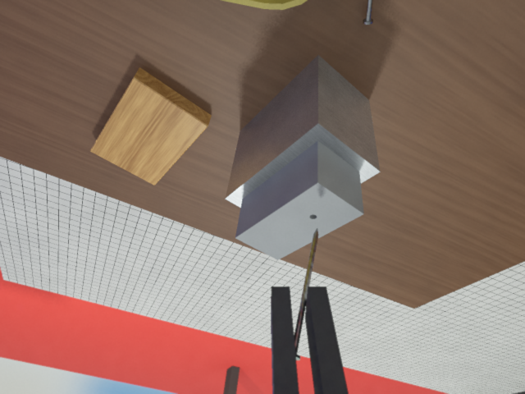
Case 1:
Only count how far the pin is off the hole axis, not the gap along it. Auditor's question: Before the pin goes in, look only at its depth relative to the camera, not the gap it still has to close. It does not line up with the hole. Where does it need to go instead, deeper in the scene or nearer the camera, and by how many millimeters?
Deeper in the scene, 6.1 mm
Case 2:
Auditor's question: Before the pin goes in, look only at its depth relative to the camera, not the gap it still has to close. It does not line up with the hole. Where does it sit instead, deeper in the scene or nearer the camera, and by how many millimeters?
Nearer the camera, 6.1 mm
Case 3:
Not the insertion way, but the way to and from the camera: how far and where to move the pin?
6.1 mm farther from the camera
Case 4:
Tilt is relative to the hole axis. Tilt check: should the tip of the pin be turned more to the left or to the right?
left
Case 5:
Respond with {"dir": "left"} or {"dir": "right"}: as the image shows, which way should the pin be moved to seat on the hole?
{"dir": "left"}
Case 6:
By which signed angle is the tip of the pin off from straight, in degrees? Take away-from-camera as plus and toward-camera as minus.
-4°
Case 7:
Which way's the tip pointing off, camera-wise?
Toward the camera.
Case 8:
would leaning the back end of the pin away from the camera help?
no
